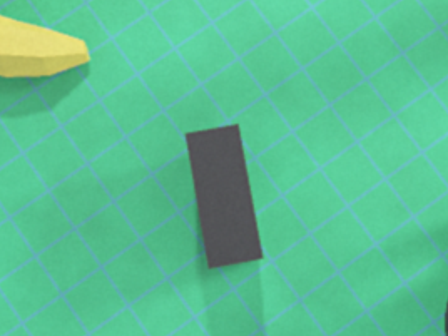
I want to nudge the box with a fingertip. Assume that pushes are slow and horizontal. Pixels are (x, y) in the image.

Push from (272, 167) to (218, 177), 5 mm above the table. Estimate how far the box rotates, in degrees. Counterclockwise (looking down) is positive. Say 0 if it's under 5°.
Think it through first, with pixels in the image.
In the image, it goes mostly left.
The center of mass is at (224, 201). Projected to the push's height, it's at (225, 205).
The push's line passes above the center of mass.
Pushing left, above the center of mass, turns it counterclockwise.
Answer: 32
